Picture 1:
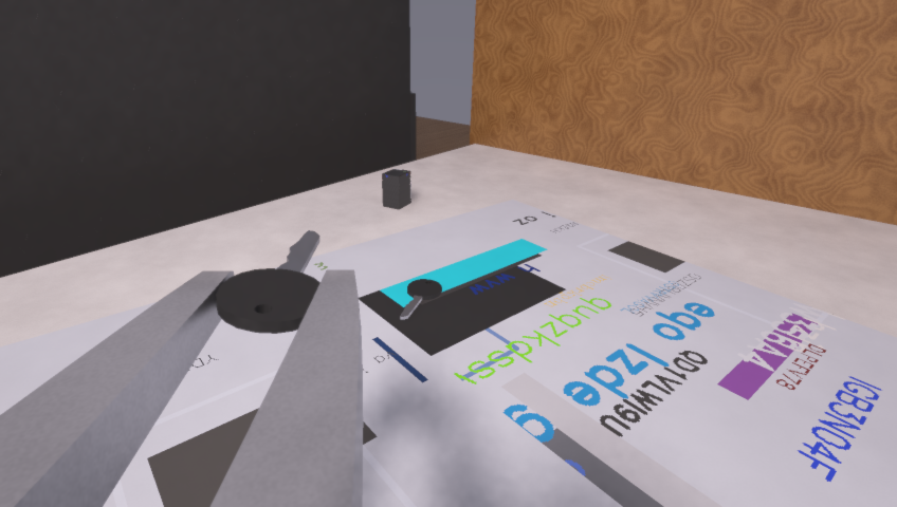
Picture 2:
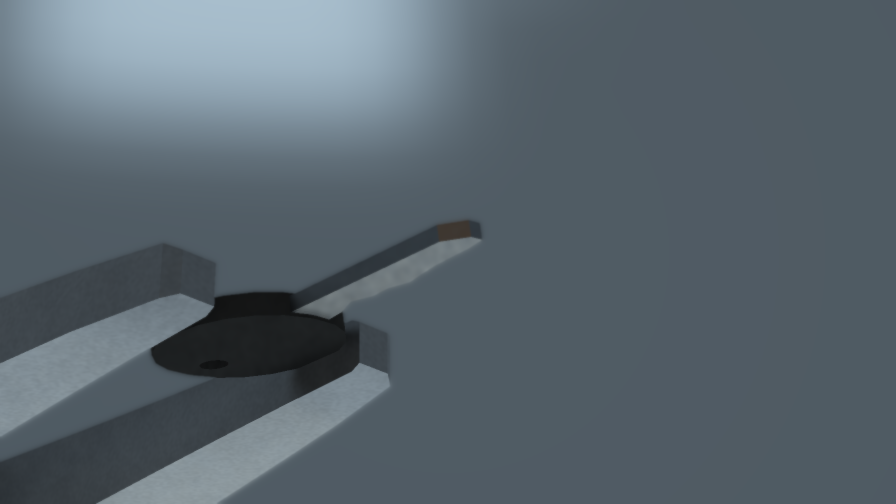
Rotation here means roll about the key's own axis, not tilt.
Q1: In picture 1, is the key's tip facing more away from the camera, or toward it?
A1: away
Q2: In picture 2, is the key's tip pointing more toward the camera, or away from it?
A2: toward
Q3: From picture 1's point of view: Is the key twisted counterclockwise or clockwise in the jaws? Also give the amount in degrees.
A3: clockwise, 10°
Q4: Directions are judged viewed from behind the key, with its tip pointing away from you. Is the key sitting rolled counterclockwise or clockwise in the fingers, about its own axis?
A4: clockwise
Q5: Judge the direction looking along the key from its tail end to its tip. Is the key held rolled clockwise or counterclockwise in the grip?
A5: clockwise
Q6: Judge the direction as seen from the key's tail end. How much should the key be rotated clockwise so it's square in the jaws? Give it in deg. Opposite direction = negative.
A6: -10
